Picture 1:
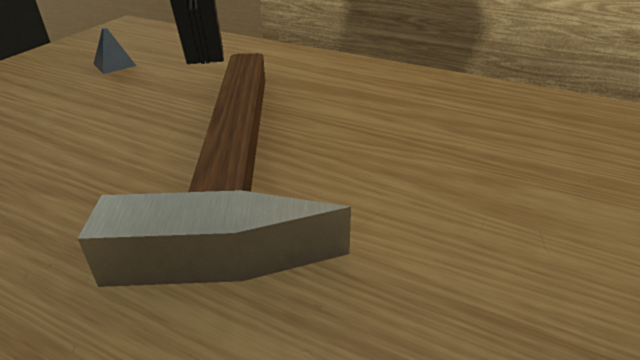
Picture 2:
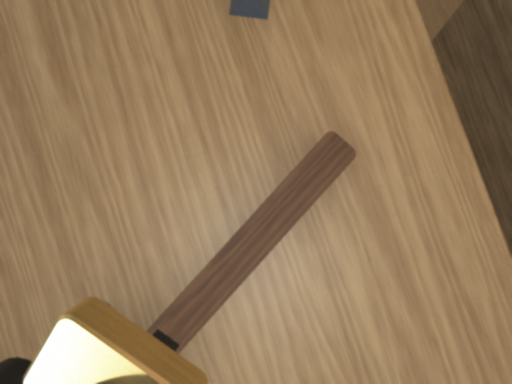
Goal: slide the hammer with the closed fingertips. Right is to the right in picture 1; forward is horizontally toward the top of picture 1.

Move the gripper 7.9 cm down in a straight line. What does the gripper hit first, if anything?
The hammer
